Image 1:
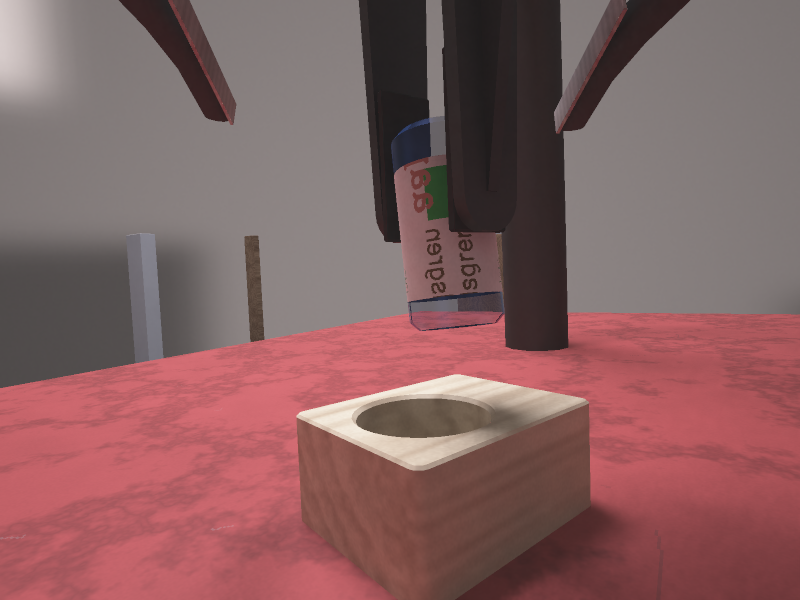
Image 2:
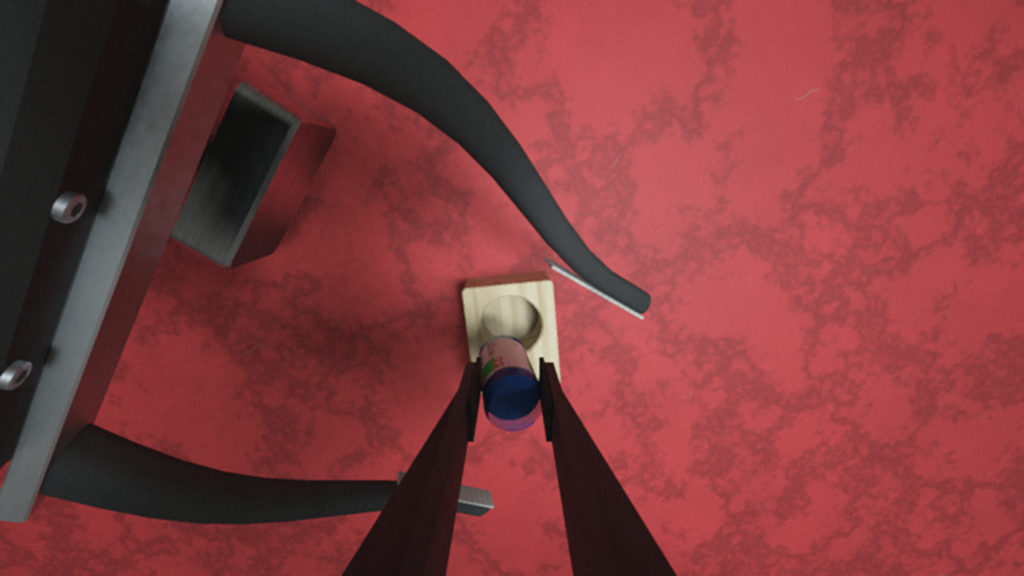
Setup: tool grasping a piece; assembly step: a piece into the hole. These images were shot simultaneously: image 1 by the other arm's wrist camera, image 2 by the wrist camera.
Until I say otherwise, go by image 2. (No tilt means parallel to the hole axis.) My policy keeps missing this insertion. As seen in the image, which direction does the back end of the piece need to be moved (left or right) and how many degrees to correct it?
Left, 7 degrees

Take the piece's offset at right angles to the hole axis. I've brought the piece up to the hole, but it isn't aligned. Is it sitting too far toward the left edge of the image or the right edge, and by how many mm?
The left edge, 4.1 mm

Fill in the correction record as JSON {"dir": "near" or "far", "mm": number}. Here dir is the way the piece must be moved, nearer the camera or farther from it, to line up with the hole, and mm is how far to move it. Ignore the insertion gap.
{"dir": "near", "mm": 8.1}

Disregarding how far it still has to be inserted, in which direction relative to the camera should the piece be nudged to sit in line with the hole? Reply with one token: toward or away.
toward

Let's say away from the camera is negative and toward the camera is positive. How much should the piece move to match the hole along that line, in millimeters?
+8.1 mm
